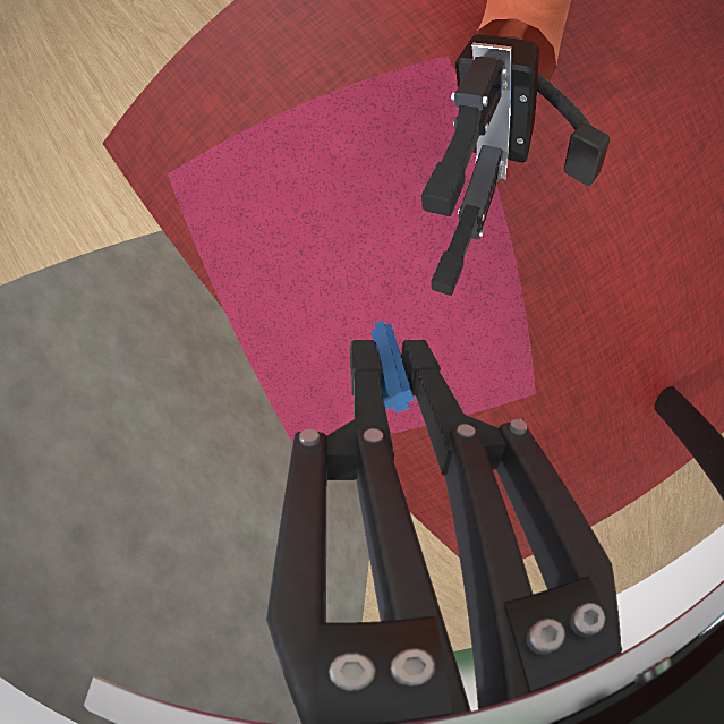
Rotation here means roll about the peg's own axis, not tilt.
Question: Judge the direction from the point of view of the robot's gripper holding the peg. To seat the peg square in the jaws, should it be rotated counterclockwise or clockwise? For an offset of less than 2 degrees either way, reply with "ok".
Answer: Clockwise
